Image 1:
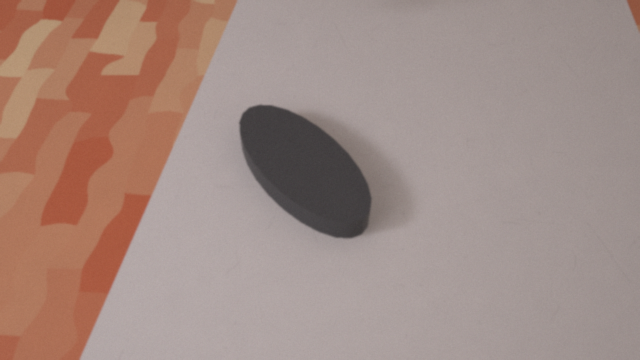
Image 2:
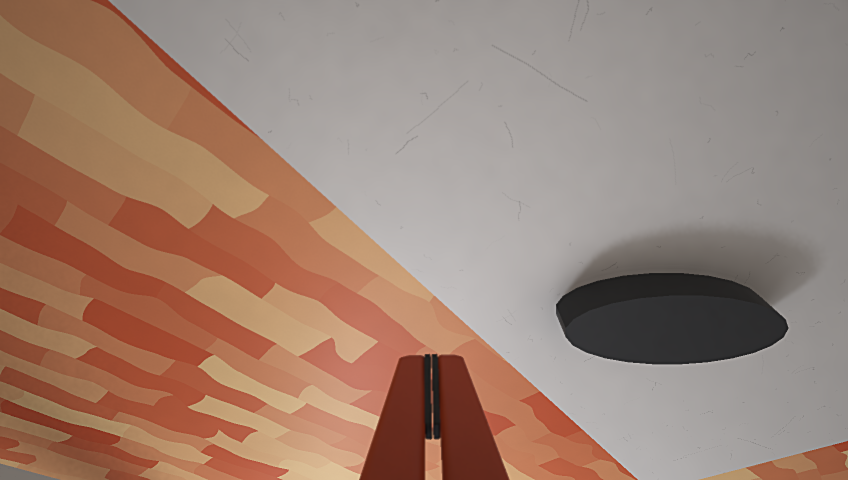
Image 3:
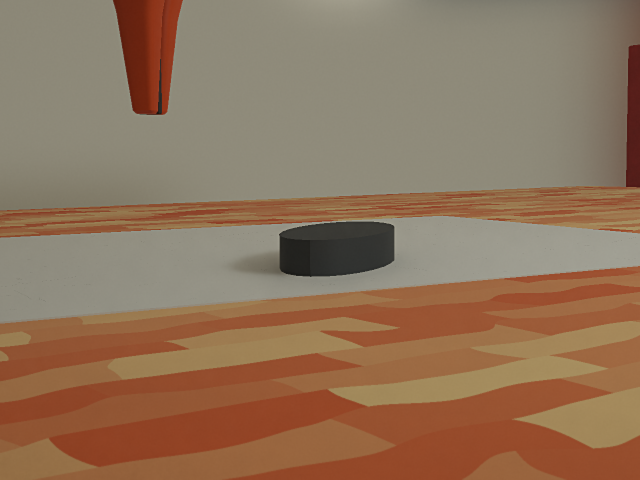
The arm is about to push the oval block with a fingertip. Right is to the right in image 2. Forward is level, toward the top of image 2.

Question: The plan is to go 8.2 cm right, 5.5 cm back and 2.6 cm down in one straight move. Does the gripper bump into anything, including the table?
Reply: No
